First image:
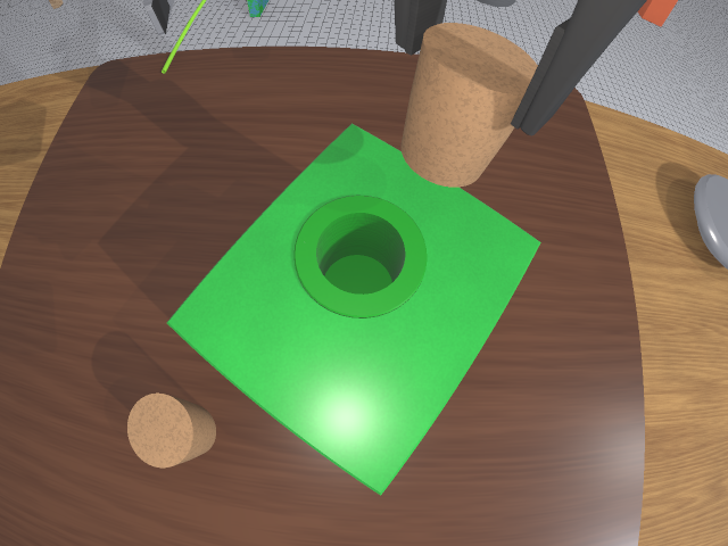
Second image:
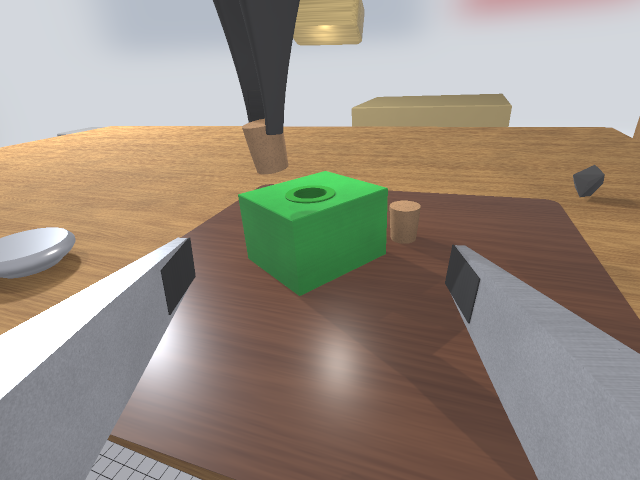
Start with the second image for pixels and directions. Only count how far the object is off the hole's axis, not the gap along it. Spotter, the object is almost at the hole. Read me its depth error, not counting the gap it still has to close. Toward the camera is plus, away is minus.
+9.4 mm

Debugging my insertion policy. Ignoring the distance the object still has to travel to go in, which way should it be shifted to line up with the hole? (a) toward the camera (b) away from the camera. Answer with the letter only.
b

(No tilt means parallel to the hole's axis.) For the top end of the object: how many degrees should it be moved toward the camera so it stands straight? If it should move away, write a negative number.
-3°

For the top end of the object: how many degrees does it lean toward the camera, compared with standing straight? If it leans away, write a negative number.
+3°

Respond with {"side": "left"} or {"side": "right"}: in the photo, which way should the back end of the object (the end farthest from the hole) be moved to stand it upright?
{"side": "right"}

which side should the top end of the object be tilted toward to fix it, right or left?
right

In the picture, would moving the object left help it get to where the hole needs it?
No
